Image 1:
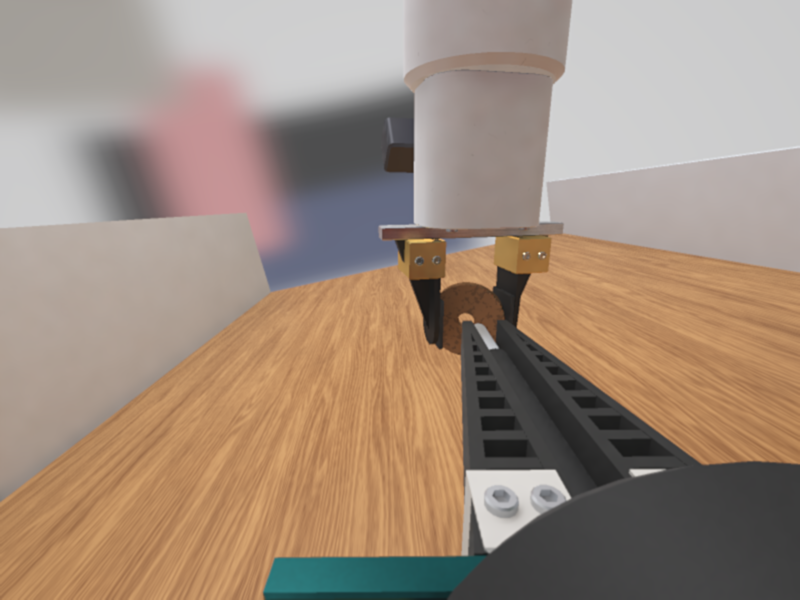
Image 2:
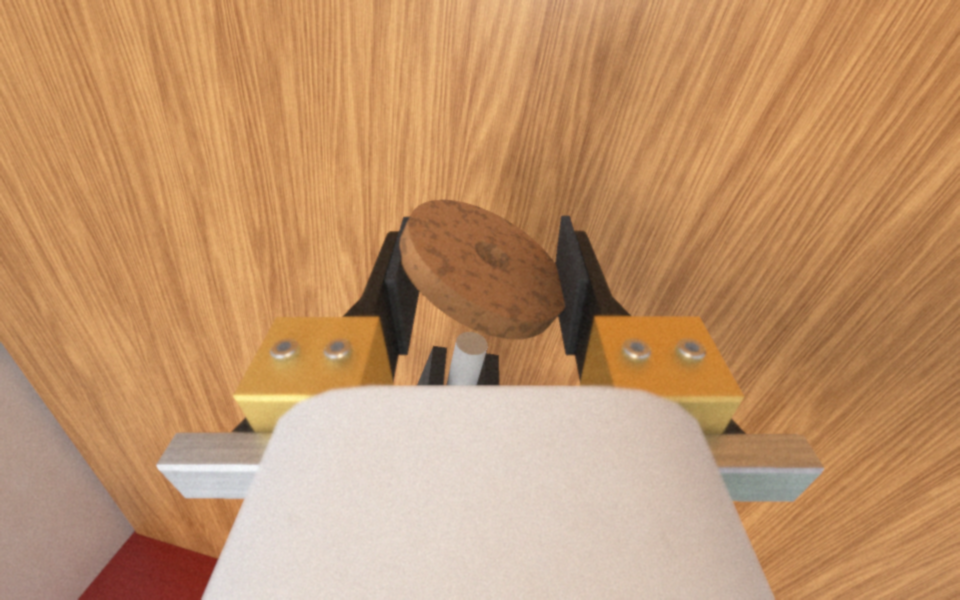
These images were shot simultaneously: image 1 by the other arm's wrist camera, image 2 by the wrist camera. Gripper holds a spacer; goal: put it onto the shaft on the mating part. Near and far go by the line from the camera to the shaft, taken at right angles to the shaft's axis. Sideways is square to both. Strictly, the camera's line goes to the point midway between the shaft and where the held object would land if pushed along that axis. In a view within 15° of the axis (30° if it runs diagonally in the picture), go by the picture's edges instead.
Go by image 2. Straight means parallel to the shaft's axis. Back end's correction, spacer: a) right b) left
b
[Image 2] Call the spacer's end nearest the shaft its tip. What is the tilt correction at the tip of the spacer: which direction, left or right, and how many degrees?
Right, 16°
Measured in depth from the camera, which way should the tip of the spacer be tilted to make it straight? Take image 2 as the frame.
Away from the camera
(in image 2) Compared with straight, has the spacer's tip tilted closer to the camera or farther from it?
Closer to the camera.
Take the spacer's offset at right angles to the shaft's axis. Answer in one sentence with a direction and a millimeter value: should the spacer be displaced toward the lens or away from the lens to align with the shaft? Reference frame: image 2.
It should be displaced 1.8 mm toward the lens.
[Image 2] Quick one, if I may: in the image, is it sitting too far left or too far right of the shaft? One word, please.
left
